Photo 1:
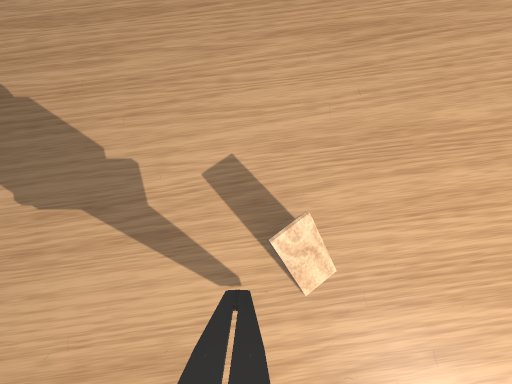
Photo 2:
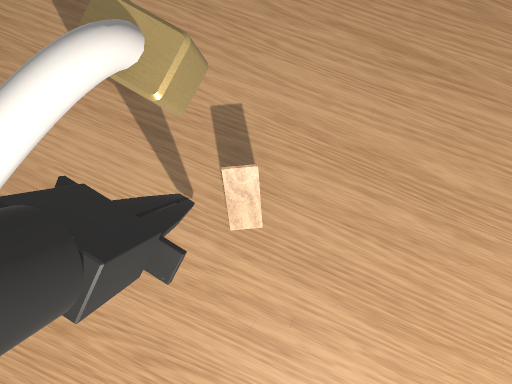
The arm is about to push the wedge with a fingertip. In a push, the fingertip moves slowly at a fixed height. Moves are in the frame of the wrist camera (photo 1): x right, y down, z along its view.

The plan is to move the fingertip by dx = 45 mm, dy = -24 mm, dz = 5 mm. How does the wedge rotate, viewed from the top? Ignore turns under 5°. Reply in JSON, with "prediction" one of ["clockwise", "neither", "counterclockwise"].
{"prediction": "counterclockwise"}
